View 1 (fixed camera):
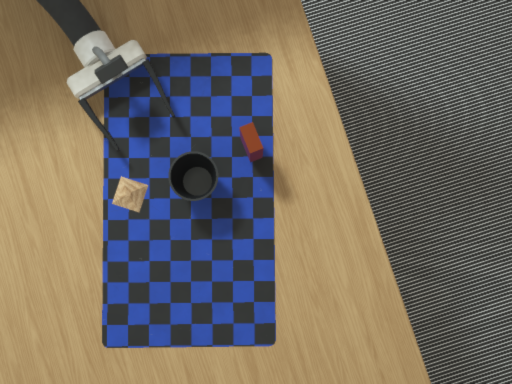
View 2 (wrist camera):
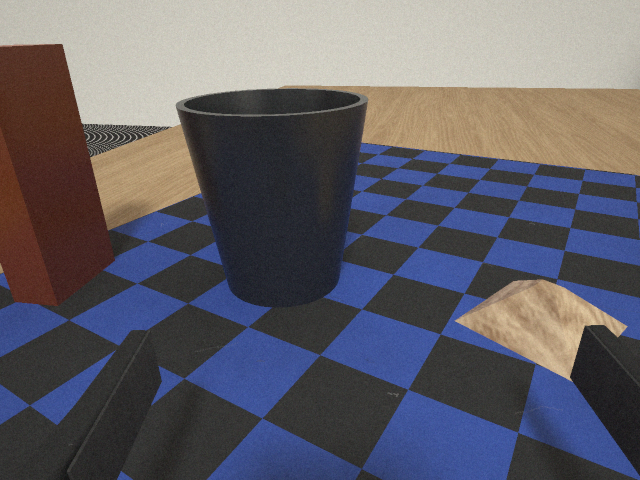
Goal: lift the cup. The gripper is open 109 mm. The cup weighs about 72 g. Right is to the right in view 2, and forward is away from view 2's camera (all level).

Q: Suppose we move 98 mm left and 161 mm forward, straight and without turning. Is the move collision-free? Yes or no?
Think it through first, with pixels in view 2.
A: Path of the gripper's tip: (365, 354) to (173, 175)
Height above the table: 43 mm to 43 mm
After 111 mm, a finger hits the cup at (339, 199).
Answer: No
